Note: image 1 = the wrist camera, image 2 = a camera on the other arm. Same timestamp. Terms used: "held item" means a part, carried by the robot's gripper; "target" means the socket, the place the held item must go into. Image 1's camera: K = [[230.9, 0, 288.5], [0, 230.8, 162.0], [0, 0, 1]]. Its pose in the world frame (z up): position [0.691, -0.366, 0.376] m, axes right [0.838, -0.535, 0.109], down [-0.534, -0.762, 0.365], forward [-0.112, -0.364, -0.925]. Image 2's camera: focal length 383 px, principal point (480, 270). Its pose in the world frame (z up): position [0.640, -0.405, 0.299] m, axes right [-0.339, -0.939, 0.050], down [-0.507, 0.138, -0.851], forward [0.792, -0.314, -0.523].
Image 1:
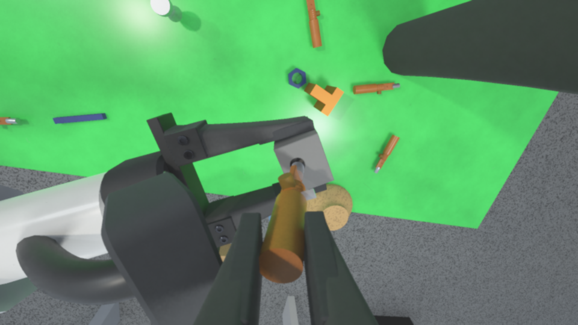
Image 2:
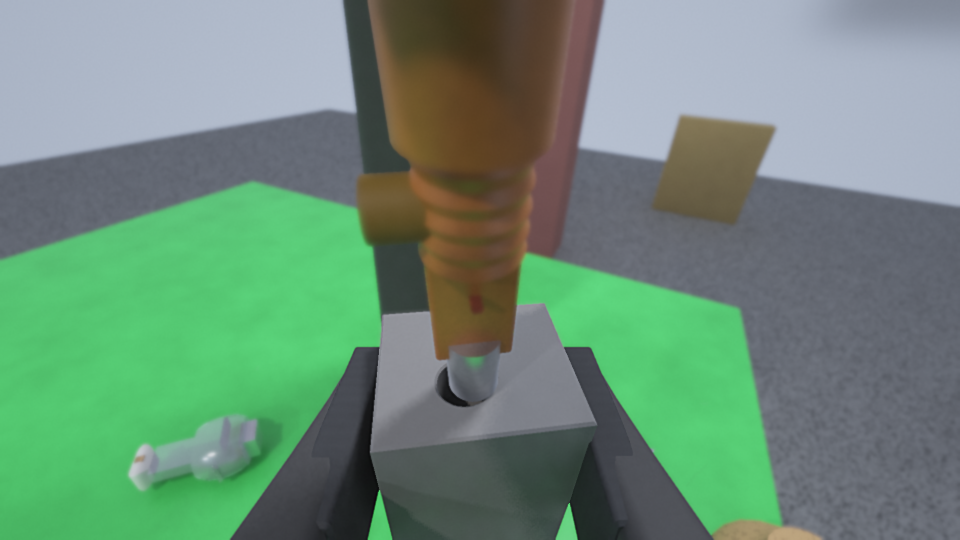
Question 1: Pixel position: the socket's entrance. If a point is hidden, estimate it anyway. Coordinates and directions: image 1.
(297, 164)

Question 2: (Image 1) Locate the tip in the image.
(297, 167)

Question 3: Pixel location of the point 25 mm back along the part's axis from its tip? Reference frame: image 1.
(294, 187)

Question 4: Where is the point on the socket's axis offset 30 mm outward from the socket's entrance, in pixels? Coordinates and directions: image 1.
(302, 189)

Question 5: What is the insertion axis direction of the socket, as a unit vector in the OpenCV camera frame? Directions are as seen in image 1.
[-0.04, -0.36, 0.93]

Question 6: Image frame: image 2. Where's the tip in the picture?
(473, 379)

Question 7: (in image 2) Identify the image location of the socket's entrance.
(464, 381)

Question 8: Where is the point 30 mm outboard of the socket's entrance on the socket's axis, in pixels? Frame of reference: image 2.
(466, 204)

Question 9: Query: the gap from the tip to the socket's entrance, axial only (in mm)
0.7

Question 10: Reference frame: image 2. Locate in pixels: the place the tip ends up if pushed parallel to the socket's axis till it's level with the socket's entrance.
(473, 382)

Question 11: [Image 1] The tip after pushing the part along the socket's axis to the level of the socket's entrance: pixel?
(297, 167)

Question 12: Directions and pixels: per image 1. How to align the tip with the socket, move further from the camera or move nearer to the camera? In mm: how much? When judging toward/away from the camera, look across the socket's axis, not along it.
1.4 mm nearer

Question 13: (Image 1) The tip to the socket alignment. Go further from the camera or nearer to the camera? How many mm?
1.4 mm nearer

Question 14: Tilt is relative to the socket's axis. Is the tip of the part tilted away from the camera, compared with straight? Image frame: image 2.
Yes

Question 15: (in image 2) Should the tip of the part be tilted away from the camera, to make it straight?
No

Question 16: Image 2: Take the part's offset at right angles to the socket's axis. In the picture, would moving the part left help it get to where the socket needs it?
Yes

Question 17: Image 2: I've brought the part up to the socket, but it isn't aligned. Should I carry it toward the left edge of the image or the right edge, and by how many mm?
The left edge, 1.4 mm
